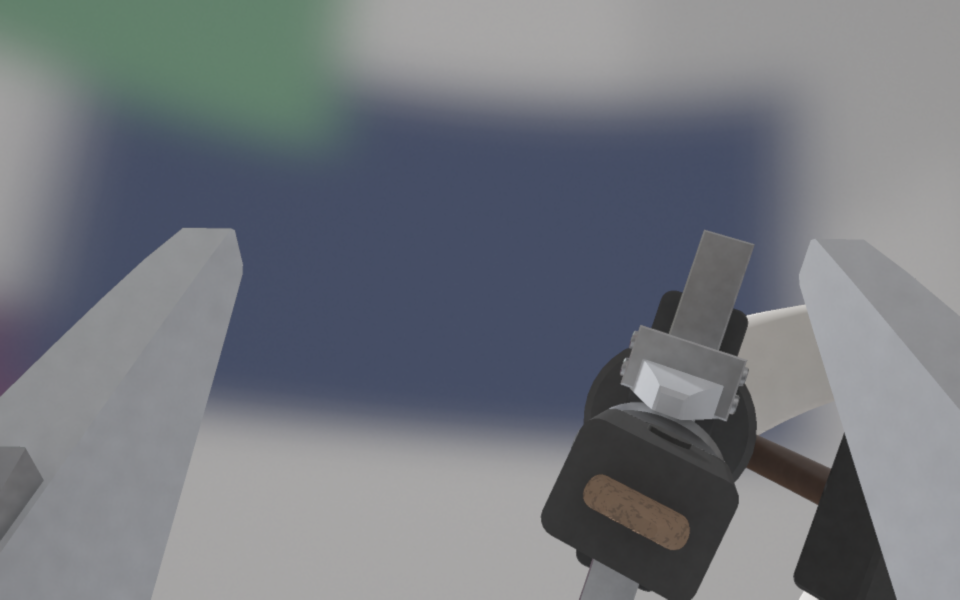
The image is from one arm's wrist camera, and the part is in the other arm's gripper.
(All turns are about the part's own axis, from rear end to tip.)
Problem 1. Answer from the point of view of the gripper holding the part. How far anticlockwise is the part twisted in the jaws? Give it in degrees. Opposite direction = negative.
6
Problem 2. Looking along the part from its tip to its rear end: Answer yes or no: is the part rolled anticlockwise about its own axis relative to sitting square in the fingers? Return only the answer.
no
